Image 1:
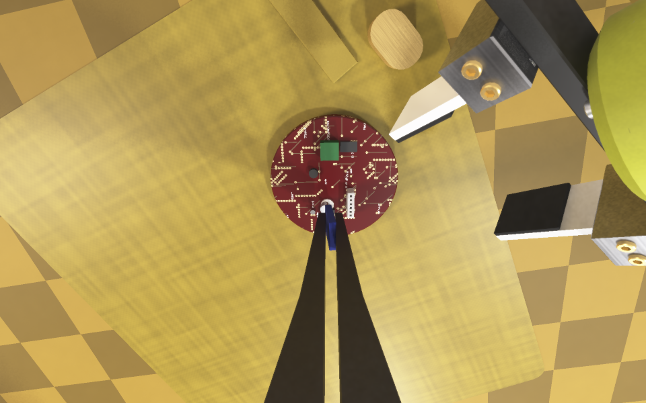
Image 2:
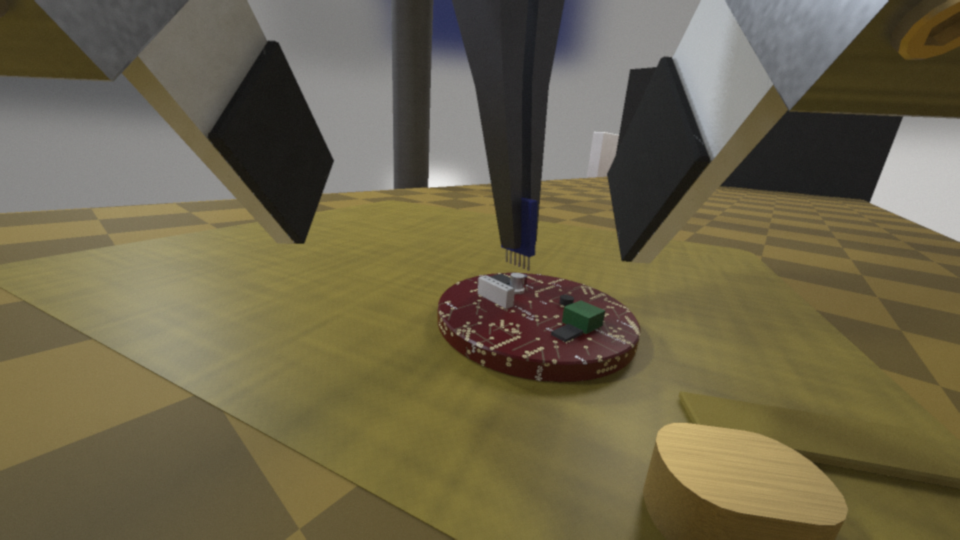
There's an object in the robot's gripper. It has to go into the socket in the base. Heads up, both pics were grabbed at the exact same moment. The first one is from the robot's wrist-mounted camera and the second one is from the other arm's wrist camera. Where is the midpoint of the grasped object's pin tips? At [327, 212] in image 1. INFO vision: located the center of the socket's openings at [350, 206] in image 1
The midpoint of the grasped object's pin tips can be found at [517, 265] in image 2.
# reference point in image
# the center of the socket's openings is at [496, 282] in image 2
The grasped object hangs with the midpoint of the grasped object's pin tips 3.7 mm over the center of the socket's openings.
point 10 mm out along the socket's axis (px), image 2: [498, 258]
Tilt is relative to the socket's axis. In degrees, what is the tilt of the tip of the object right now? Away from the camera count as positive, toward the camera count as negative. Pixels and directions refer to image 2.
+4.3°
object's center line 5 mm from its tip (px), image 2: [517, 254]
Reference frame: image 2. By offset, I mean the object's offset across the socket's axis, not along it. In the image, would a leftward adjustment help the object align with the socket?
Yes
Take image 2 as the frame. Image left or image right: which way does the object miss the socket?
Image right
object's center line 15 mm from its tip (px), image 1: [329, 224]
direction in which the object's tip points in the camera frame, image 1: [-0.09, -0.41, 0.91]
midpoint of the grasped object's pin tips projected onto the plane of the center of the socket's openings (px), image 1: [327, 209]
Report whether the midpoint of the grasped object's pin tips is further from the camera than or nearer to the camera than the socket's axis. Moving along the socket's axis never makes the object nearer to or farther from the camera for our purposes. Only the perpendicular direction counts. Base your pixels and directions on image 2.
further
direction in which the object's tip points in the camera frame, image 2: [0.02, 0.93, 0.36]
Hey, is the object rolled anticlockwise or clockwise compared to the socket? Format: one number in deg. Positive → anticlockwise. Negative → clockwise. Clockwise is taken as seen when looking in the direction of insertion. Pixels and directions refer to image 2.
0.0
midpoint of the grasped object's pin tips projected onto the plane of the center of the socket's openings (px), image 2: [516, 274]
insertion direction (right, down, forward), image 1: [0.01, -0.42, 0.91]
